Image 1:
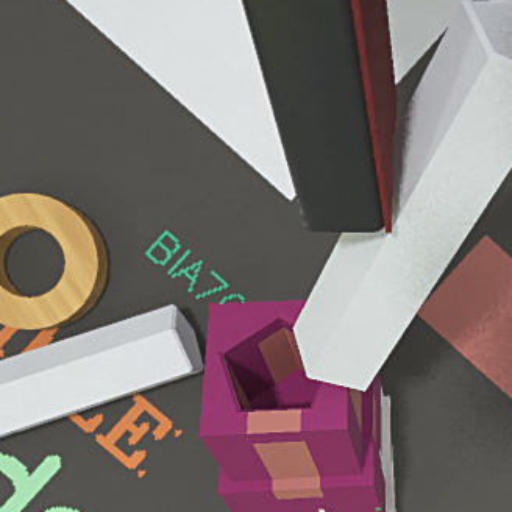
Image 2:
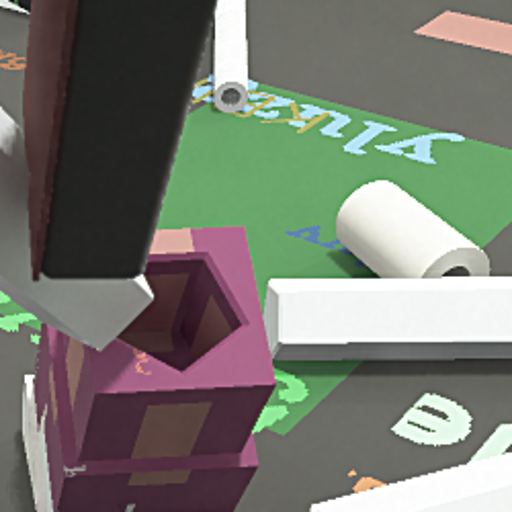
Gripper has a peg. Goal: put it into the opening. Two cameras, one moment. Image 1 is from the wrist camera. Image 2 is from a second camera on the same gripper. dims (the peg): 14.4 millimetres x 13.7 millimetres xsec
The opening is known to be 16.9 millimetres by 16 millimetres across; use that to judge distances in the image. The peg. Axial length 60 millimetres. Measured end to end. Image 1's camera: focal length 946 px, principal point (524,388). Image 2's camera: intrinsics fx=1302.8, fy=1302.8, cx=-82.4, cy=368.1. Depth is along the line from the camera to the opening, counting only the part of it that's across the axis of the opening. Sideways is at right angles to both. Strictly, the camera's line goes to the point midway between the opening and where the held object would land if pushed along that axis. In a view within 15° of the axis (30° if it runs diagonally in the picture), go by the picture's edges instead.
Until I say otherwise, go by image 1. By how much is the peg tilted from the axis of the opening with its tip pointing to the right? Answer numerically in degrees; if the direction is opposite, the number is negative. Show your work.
Tip at (337,354)
50 mm back along its center line: (481,108)
If it were straight, that would be at (274,136)
The difference has a component of 213.2 px to the right
At about 8.93 px/mm, that's 213.2 / 8.93 = 23.9 mm
Its rear end leans asin(23.9 / 50) = 29° that way, so its tip points to the left
=> -29
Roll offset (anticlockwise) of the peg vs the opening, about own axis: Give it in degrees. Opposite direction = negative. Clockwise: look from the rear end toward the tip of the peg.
-3
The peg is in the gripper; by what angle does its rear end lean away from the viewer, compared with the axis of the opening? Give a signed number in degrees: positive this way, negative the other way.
1
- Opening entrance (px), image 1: (276,364)
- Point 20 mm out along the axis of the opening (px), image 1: (248,298)
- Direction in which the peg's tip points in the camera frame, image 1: [-0.47, 0.55, 0.69]
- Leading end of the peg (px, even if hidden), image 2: (96,293)
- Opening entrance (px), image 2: (172,306)
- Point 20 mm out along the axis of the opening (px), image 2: (201,214)
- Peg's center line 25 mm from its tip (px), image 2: (18,225)
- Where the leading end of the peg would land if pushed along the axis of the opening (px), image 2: (93,307)
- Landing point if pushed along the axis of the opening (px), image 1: (339,364)
